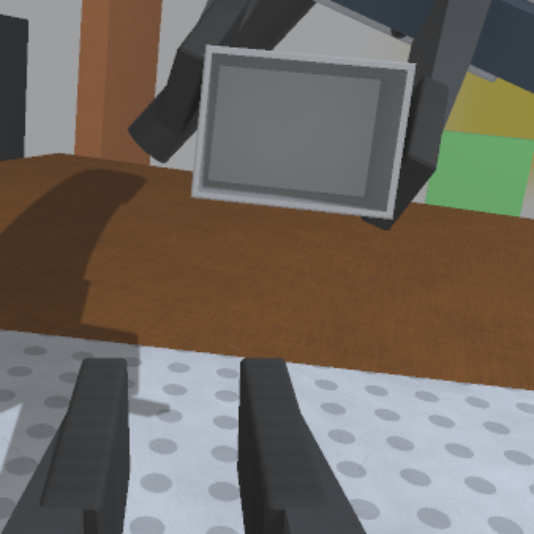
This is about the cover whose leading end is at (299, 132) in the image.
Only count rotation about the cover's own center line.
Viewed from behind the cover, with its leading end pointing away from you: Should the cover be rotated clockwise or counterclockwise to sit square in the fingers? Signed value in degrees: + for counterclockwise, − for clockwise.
19
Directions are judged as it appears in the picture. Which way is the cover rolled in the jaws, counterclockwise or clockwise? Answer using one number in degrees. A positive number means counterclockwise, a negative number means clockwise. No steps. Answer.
19
